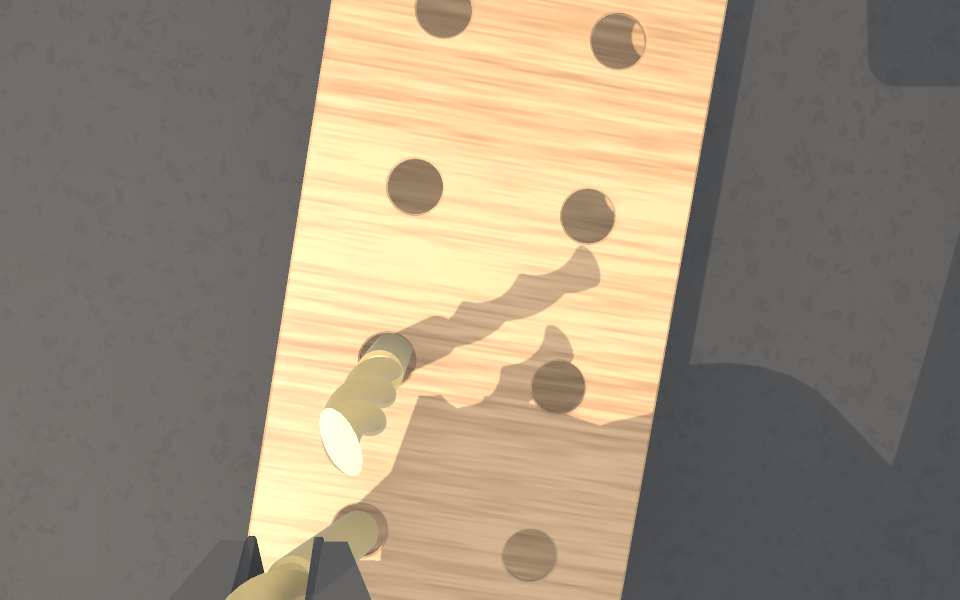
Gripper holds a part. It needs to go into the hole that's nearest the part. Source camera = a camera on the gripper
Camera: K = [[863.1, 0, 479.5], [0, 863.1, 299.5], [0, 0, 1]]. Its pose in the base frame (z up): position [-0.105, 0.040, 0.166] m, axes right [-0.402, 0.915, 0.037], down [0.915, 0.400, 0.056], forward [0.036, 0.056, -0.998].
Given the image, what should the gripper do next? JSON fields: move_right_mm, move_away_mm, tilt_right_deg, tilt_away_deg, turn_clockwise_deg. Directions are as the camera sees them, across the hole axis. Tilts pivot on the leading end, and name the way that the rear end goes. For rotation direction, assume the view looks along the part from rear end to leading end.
{"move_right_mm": 0.1, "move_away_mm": 0.1, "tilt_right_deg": 9, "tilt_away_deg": 5, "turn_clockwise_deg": 0}
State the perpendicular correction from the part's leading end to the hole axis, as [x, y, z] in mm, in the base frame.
[0.1, 0.1, 0.0]
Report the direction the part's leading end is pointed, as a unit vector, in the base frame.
[0.08, 0.17, -0.98]
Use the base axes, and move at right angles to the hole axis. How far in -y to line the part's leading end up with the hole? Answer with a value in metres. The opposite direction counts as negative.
-0.0001
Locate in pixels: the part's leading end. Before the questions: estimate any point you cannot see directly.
[358, 531]
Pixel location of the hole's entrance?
[359, 530]
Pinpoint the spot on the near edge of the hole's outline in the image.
[367, 505]
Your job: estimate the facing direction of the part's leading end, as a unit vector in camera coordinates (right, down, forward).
[0.09, 0.08, 0.99]
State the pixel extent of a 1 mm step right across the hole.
5.9
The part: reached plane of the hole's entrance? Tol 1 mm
yes
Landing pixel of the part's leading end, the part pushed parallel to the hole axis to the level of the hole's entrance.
[359, 530]
